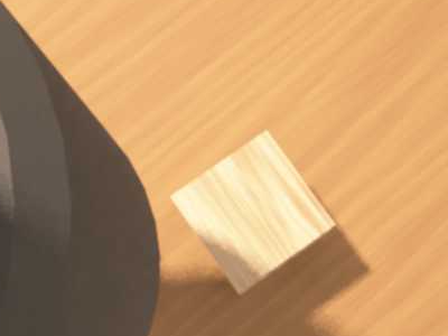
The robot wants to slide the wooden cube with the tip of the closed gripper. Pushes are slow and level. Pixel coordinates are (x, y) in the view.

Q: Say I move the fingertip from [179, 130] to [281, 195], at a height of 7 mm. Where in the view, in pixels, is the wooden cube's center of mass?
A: [252, 219]

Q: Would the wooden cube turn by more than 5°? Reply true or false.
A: true
